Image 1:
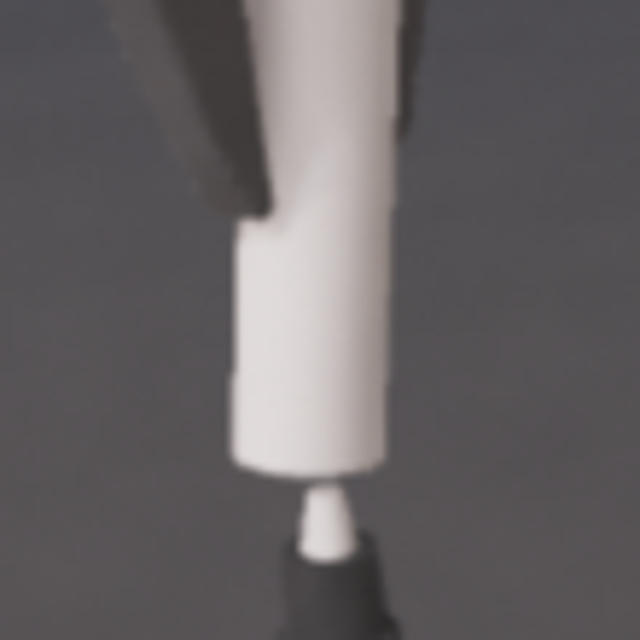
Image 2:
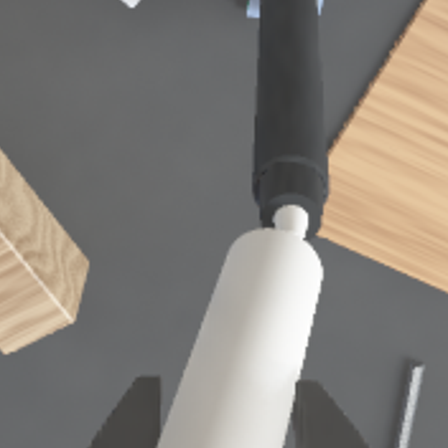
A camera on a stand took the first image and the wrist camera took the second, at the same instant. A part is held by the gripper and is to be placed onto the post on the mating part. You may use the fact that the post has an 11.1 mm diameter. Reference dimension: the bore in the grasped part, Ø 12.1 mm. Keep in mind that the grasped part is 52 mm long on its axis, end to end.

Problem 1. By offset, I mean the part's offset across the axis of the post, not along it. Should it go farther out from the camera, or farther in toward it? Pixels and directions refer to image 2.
Farther in toward the camera, 3.7 mm.
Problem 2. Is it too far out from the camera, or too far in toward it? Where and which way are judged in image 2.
Too far out from the camera, 3.7 mm.
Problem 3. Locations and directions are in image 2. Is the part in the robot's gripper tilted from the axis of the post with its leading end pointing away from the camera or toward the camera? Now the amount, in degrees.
Away, 1°
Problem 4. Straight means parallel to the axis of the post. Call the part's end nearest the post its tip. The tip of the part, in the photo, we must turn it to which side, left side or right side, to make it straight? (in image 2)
left
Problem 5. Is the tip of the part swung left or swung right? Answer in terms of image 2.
It's swung right.
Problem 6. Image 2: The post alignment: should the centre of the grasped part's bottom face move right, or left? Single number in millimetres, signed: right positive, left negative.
2.7
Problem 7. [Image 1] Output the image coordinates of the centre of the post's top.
(325, 492)
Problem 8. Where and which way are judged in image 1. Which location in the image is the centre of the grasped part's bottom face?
(309, 457)
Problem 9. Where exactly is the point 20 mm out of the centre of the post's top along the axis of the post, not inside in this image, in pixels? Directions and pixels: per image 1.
(309, 306)
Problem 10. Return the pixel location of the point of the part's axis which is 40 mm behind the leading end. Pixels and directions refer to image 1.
(319, 68)
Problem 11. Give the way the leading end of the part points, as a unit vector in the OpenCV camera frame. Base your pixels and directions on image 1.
[-0.02, 0.97, 0.26]
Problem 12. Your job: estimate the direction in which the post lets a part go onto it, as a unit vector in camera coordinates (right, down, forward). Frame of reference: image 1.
[0.10, 0.93, 0.37]
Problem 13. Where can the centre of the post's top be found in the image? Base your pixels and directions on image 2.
(291, 240)
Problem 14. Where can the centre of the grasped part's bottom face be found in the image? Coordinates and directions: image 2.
(274, 268)
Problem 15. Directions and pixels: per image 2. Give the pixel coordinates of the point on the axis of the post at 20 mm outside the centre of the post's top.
(292, 319)
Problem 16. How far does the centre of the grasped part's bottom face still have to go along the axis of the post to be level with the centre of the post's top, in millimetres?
2.2 mm
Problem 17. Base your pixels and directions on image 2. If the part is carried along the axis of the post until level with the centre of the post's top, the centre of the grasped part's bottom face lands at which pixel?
(274, 260)
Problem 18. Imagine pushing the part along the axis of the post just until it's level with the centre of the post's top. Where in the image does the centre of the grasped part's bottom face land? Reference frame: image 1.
(310, 477)
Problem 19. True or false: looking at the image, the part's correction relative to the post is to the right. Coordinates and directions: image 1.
True
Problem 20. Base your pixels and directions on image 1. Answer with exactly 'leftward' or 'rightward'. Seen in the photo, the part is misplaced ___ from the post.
leftward
